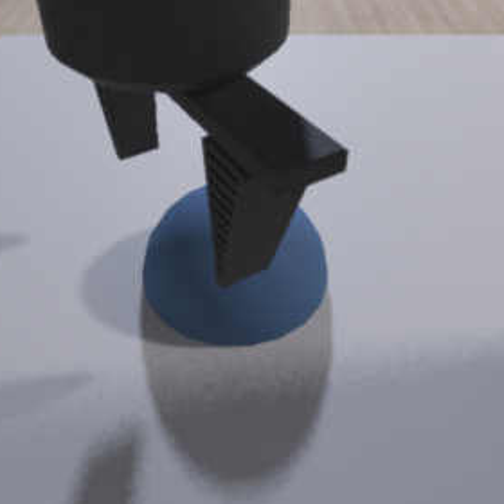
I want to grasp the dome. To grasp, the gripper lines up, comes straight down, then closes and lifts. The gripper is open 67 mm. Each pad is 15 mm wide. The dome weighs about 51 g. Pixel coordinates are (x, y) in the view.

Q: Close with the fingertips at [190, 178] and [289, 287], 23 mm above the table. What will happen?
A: It slips out of the fingers as they lift.
